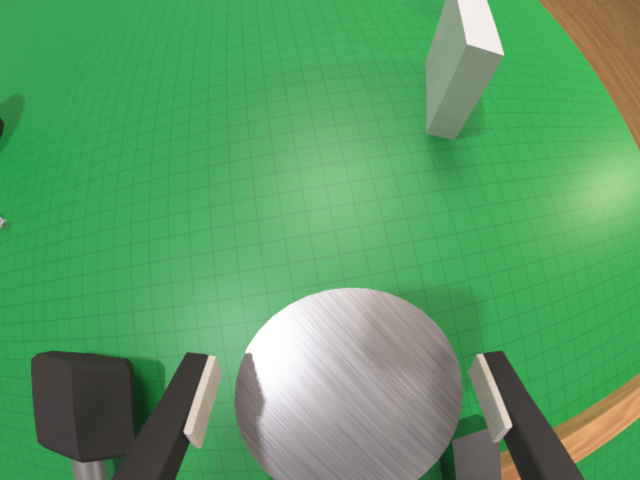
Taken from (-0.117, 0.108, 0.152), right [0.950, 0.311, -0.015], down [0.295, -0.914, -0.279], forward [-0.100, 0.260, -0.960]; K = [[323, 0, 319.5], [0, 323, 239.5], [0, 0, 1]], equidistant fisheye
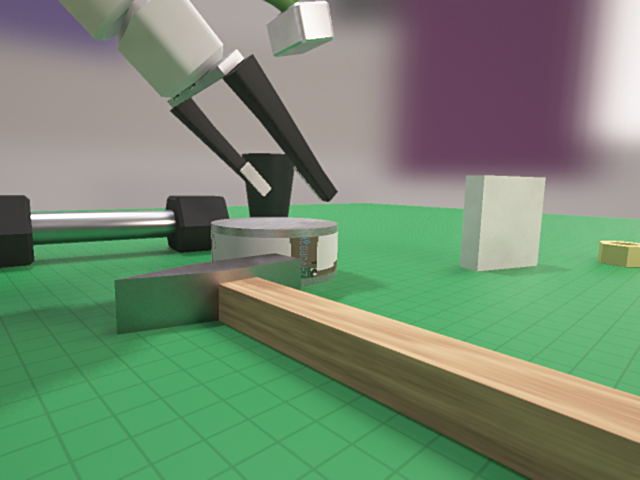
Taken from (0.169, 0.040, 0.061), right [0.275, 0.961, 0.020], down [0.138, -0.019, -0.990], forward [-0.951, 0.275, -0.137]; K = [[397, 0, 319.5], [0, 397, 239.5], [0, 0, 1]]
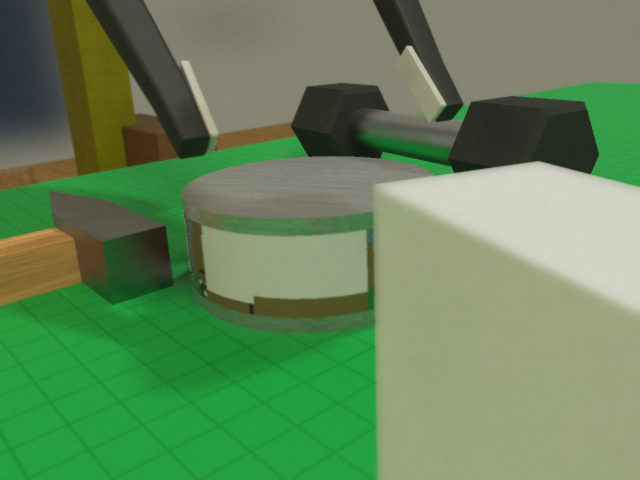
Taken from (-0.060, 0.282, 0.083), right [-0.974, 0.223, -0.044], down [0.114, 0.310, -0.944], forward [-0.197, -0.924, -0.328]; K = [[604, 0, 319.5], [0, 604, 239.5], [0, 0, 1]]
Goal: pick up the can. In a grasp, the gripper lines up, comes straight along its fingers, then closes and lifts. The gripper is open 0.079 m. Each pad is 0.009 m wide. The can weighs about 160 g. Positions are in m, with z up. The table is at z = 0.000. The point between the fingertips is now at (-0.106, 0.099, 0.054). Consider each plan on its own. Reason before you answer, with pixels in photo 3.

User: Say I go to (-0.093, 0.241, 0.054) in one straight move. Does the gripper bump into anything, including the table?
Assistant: Path of the gripper's tip: (336, 128) to (590, 364)
Height above the table: 0.054 m to 0.054 m
Nothing is in the way.
Answer: No

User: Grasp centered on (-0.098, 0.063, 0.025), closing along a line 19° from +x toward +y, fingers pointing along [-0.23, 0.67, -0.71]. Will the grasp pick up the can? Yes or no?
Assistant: Open fingertips: (197, 213) and (379, 177)
Their height above the table: 0.025 m
Way in: a finger hits the can at (188, 183).
Answer: No

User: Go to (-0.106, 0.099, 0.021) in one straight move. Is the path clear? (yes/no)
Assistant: Path of the gripper's tip: (336, 128) to (340, 228)
Height above the table: 0.054 m to 0.021 m
After 0.016 m, a finger hits the can at (206, 211).
Answer: no
